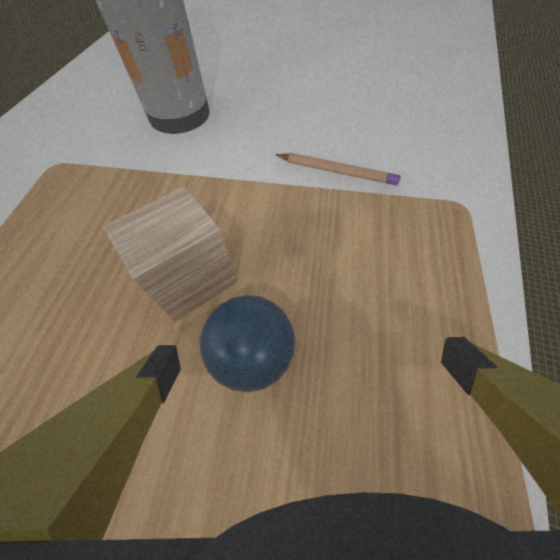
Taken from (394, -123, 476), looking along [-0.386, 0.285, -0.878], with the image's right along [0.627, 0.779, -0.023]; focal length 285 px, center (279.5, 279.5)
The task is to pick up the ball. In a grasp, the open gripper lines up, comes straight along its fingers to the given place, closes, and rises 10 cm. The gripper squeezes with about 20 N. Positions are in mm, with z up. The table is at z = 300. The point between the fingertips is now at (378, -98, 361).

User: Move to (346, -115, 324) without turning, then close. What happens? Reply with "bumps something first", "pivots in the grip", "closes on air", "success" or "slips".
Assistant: success
